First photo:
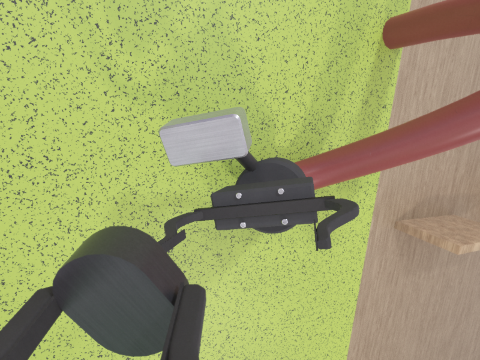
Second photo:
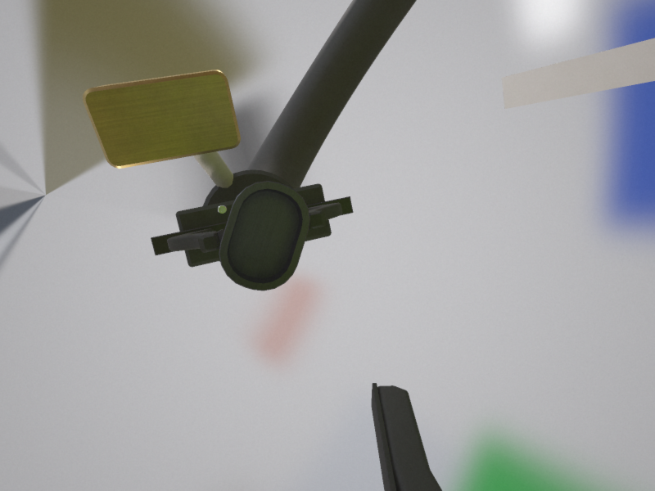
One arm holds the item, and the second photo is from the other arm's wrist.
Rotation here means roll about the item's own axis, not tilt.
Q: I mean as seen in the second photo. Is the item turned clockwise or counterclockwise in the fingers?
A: clockwise
